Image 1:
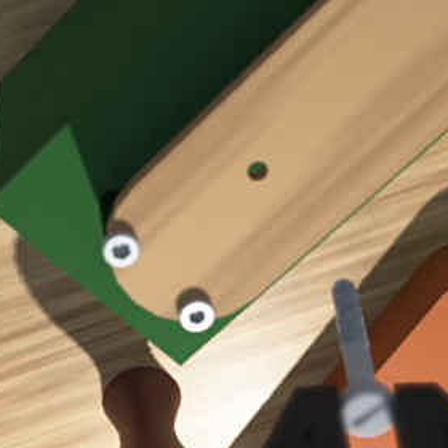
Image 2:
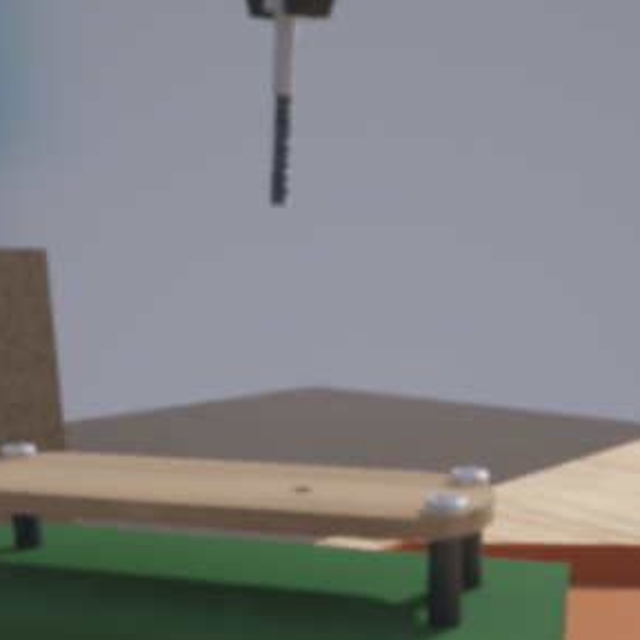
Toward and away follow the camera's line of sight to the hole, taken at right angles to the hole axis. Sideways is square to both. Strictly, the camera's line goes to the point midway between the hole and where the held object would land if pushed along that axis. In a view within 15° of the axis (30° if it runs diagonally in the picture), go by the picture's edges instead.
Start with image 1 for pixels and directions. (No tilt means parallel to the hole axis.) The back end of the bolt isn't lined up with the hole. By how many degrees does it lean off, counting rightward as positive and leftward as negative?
-8°
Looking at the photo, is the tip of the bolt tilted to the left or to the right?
To the right.
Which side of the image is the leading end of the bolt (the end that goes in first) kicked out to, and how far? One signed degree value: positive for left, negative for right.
-8°
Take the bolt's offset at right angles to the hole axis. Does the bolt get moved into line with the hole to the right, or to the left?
left
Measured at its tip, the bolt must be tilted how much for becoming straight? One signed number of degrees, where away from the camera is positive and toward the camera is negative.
-4°
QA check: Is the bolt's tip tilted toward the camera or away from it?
The tip is tilted 4° away from the camera.
